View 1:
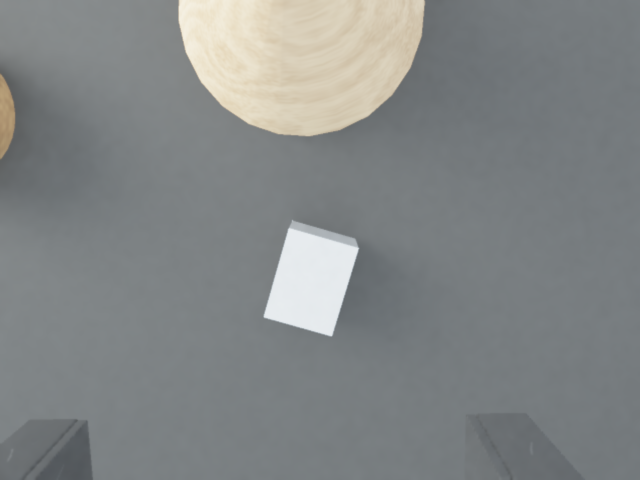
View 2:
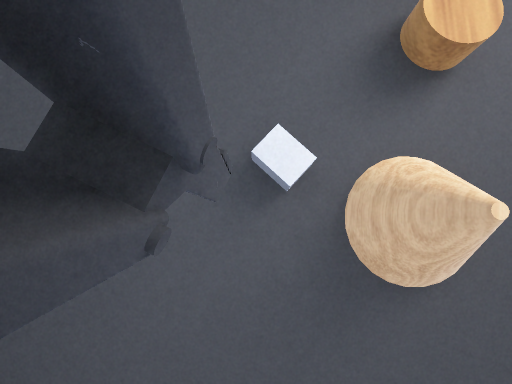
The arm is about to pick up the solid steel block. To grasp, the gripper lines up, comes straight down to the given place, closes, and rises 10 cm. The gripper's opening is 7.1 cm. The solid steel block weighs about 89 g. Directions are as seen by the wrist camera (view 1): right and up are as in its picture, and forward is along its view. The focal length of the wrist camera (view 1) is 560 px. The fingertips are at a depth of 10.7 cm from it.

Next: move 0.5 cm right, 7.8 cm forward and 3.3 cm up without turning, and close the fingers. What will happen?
It's held firmly, and lifts cleanly.

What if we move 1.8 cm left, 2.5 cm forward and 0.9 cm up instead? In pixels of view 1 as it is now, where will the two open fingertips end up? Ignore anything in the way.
(59, 383) and (359, 379)

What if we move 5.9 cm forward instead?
(173, 386) and (412, 382)

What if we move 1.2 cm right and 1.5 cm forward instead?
(176, 437) and (501, 433)

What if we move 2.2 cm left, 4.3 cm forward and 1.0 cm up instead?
(76, 365) and (341, 361)

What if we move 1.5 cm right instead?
(172, 465) and (544, 461)

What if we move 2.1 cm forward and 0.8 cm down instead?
(130, 465) and (440, 461)

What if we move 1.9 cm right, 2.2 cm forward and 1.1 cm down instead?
(211, 474) and (520, 470)
